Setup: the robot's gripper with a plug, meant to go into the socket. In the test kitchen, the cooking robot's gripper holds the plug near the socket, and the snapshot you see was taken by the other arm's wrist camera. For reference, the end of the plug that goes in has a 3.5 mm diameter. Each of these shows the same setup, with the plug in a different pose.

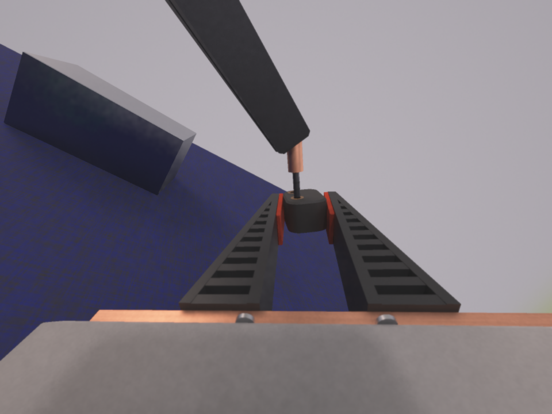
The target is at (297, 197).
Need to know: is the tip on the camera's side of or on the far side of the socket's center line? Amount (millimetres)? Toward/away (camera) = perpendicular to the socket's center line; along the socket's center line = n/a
0.0 mm

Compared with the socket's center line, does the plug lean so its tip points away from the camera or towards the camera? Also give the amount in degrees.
0 degrees

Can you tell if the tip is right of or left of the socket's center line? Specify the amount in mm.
0.0 mm

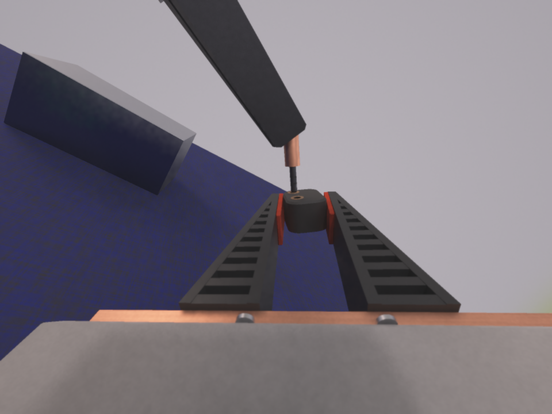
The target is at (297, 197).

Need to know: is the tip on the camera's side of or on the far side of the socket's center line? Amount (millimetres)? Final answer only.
2.4 mm to the far side

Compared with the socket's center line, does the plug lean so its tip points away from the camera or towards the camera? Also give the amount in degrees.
0 degrees

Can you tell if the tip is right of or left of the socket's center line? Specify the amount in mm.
1.5 mm left

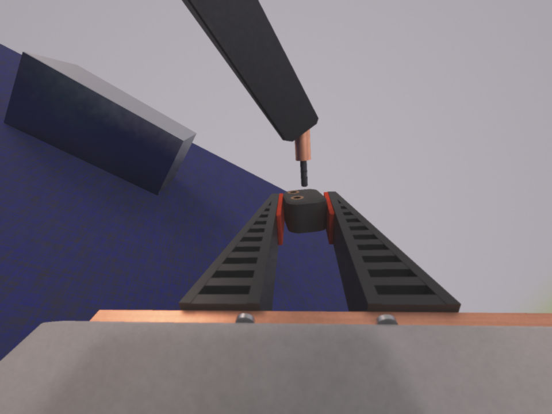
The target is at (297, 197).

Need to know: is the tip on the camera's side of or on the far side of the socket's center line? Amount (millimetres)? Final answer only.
1.9 mm to the far side

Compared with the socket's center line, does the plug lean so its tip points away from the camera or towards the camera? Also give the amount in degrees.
0 degrees

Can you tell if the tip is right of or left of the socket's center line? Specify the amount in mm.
4.2 mm right

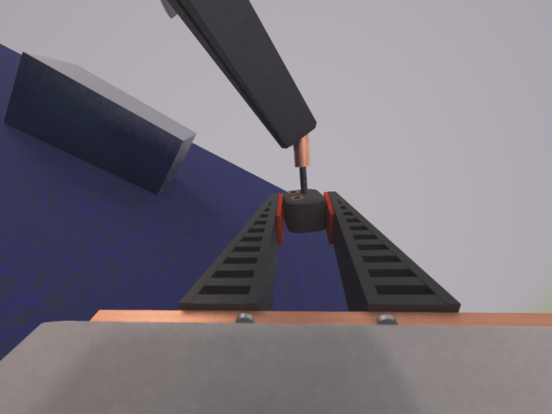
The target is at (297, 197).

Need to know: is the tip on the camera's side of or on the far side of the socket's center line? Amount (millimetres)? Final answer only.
3.0 mm to the camera's side

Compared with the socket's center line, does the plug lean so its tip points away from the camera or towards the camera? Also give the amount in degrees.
5 degrees towards

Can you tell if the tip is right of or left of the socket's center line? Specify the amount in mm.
3.9 mm right

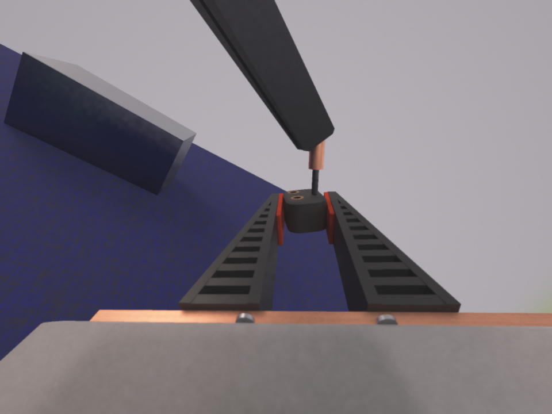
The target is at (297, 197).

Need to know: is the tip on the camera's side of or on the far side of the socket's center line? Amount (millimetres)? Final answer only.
3.7 mm to the far side

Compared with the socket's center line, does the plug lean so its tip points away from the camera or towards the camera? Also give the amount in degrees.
1 degree towards

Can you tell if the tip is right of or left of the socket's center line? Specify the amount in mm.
9.2 mm right
